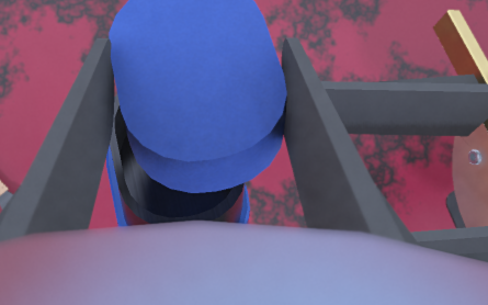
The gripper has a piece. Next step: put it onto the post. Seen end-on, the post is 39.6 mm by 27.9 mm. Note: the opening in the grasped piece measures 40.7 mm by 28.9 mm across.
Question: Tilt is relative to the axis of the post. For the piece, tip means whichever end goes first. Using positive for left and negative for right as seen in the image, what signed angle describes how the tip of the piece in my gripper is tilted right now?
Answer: -3.5°
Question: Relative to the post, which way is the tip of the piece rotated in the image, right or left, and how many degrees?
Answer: Right, 3.5 degrees
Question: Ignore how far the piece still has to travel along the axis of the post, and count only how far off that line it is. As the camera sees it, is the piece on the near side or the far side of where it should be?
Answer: the far side
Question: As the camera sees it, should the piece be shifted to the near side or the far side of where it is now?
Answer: the near side
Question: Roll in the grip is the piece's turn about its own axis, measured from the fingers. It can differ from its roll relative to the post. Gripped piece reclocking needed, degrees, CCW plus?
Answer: -12.4°
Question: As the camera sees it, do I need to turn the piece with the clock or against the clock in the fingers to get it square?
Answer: with
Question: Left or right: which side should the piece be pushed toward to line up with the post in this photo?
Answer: left
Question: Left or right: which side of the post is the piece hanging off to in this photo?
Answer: right
